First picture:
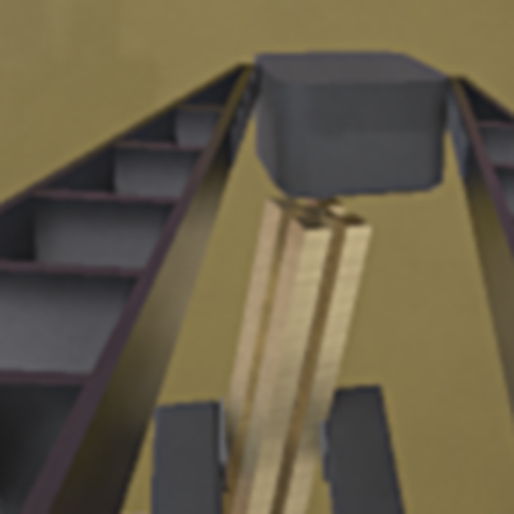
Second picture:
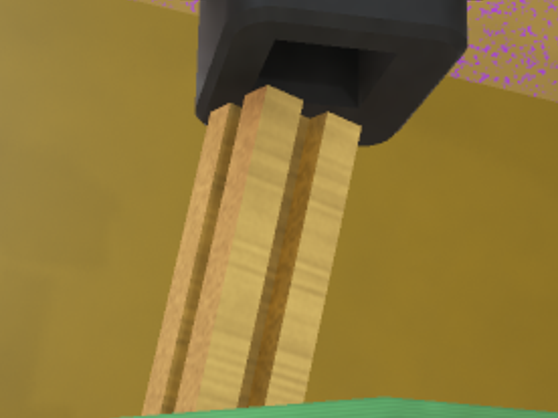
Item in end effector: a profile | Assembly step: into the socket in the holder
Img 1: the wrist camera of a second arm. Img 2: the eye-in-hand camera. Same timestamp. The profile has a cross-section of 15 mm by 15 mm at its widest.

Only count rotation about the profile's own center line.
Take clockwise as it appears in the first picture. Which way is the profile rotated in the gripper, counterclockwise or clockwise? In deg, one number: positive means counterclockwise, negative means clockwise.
26.3

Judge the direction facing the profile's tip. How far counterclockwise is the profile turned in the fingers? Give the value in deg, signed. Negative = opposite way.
26.3

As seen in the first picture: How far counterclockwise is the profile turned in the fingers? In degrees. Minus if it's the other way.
26.3

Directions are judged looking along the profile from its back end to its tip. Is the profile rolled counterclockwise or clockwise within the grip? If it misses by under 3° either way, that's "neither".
Clockwise
